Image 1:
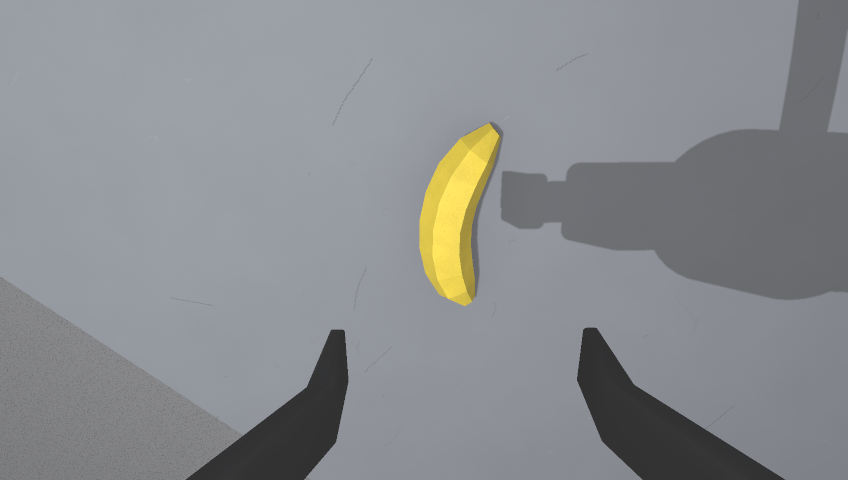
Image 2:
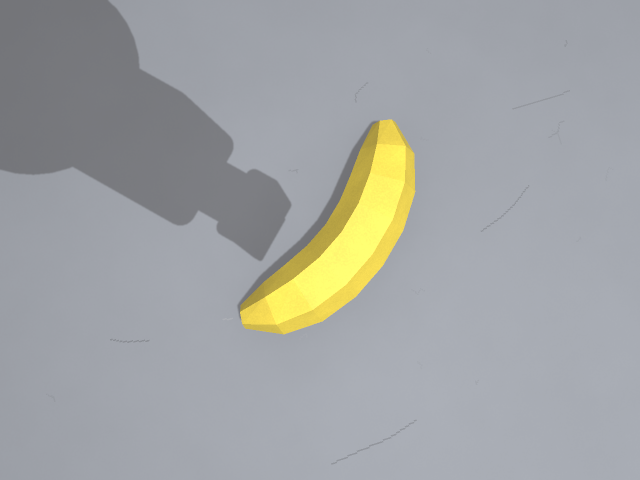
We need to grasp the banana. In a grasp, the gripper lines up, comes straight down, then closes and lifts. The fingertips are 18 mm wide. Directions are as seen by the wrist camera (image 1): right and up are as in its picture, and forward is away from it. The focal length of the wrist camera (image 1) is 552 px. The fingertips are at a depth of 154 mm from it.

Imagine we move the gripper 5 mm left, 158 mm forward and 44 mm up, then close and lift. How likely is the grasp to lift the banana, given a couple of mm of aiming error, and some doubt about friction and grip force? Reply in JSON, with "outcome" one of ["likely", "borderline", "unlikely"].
{"outcome": "borderline"}

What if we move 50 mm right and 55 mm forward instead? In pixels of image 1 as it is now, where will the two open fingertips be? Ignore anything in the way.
(498, 326) and (670, 325)

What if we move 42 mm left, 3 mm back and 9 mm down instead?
(191, 393) and (429, 392)
